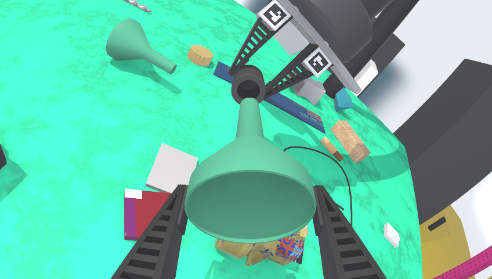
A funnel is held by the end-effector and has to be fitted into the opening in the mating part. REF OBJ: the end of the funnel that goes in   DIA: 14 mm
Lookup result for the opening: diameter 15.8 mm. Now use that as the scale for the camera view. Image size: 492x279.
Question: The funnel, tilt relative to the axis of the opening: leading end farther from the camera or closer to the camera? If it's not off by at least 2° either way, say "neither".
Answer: closer

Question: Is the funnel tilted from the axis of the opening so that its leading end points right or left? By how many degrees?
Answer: right, 0.5°
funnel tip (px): (249, 105)
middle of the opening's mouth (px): (248, 91)
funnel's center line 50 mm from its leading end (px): (250, 167)
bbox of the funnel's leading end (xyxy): [239, 97, 259, 113]
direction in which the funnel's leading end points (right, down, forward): [0.00, -0.64, 0.77]
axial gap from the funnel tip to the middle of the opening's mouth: 25.6 mm
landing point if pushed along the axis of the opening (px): (249, 91)
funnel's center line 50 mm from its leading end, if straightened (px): (250, 154)
